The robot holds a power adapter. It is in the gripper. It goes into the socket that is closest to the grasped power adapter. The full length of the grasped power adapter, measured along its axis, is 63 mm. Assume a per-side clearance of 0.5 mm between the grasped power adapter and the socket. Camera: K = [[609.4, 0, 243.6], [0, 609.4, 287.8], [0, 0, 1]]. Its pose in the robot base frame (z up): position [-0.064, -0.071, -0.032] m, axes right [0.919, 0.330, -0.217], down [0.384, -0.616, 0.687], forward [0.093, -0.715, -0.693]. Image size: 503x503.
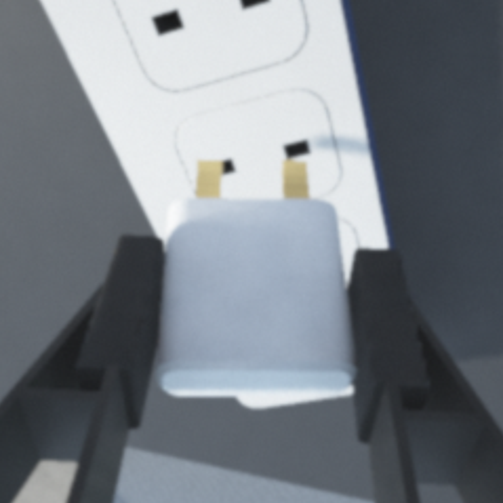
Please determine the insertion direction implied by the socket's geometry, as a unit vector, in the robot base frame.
[-0.14, -0.11, -0.98]

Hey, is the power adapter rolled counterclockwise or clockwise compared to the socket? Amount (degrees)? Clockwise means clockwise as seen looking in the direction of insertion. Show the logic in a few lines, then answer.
Across its tip, its midline runs from [197, 163] to [305, 164]
Matched to the socket, that would run from [201, 176] to [304, 151]
So it's rolled about 19° clockwise
=> 19 degrees clockwise

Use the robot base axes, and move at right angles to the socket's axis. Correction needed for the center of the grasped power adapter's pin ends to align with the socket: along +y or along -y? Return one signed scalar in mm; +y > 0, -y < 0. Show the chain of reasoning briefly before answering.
Move right ≈ 1.9 mm, along [0.94, 0.29, -0.16]
Move farther from the camera ≈ 5.8 mm, along [0.30, -0.95, 0.06]
y: 1.9 × 0.29 + 5.8 × -0.95 = -5.0 mm
=> -5.0

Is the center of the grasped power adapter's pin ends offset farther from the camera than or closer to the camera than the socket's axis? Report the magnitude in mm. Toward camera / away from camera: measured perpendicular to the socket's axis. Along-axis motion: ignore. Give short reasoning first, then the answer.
Tip at [251, 164], socket at [259, 158]
Gap along the axis ≈ 13.2 mm
Pushed straight in, it lands at [253, 139]
Its miss has a component of 18.5 px closer to the camera
Scale that way ≈ 3.2 px/mm
Offset = 18.5 / 3.2 = 5.8 mm
=> 5.8 mm closer

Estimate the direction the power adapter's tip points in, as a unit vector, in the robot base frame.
[-0.27, 0.09, -0.96]

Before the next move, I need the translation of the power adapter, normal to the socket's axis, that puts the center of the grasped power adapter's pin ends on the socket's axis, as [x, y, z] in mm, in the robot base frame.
[3.5, -5.0, 0.0]

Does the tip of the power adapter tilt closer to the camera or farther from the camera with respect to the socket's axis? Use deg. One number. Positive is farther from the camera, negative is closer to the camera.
-13

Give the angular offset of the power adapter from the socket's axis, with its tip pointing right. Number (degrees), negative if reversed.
-4
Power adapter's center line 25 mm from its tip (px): [253, 238]
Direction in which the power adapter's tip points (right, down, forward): [-0.01, -0.82, 0.57]
